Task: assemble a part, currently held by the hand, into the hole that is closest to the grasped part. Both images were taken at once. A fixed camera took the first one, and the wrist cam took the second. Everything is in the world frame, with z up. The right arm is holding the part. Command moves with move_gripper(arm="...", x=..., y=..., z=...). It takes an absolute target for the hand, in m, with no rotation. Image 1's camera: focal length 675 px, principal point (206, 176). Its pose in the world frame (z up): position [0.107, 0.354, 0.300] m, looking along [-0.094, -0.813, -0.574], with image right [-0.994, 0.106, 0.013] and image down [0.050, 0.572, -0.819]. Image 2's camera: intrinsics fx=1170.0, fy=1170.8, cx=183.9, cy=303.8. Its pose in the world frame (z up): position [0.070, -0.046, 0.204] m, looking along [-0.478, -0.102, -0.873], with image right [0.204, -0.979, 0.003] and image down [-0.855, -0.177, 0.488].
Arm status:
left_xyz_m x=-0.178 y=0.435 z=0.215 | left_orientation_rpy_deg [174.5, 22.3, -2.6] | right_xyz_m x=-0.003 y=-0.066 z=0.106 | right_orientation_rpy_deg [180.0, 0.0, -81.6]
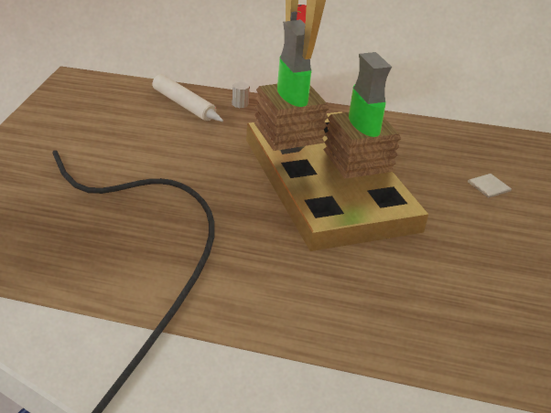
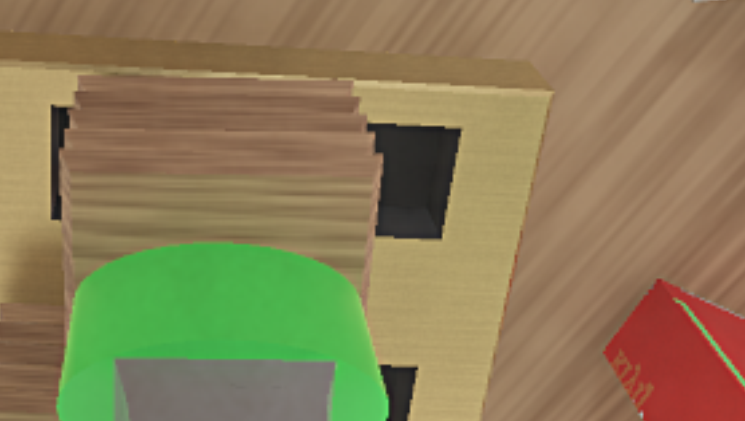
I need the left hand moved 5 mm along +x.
move_gripper(arm="left", x=-0.173, y=0.435, z=0.215)
